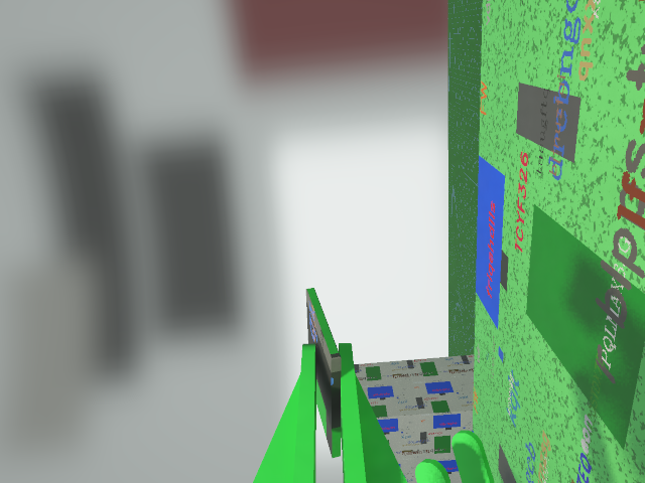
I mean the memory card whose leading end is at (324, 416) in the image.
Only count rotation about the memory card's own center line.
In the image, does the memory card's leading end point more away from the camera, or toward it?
Away
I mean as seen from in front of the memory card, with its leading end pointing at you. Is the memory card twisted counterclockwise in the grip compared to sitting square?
No
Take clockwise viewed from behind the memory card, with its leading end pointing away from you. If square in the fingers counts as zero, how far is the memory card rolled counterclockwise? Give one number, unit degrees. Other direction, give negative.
13
